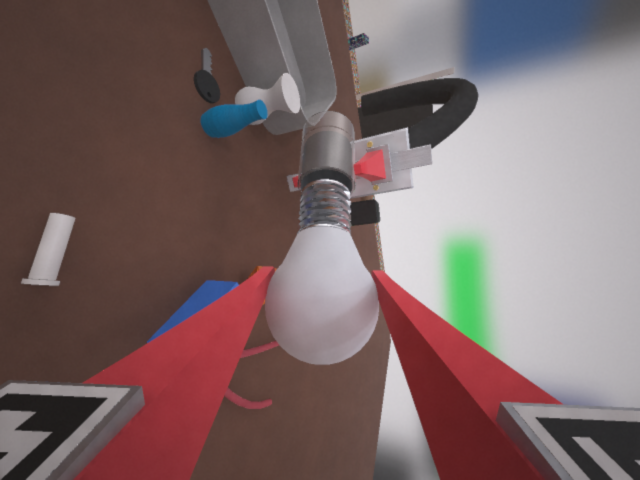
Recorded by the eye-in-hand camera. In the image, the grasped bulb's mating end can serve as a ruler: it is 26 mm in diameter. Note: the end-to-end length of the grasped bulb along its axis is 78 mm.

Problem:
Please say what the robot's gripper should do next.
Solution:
It's lined up and straight, so slide it straight in.
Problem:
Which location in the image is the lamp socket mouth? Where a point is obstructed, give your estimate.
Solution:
(326, 187)
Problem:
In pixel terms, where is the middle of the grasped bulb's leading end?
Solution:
(325, 194)
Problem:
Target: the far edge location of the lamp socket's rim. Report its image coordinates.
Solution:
(325, 202)
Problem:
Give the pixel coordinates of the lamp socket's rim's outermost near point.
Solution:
(327, 169)
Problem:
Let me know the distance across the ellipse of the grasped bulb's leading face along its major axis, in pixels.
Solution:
45 px
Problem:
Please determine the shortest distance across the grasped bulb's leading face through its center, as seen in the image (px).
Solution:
27 px
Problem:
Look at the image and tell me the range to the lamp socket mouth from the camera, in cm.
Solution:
12.9 cm
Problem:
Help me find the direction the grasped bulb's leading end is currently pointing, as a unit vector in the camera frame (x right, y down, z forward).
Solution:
[0.04, -0.90, 0.43]
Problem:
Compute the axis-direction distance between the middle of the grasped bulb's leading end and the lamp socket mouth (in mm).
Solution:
4 mm
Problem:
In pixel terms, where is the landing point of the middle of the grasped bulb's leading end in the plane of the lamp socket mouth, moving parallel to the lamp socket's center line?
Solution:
(325, 187)
